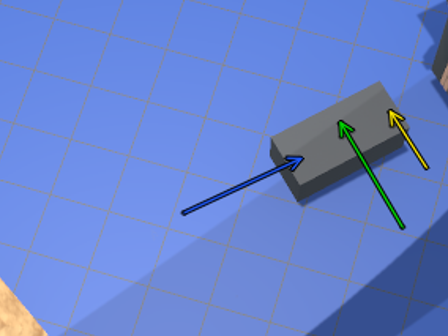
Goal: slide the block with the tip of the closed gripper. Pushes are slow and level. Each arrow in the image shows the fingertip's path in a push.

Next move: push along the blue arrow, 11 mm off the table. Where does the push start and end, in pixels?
From (183, 213) to (301, 158)

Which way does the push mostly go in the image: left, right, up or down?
right

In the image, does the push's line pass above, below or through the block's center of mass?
Through it

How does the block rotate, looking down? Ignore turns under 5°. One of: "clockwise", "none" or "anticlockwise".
none
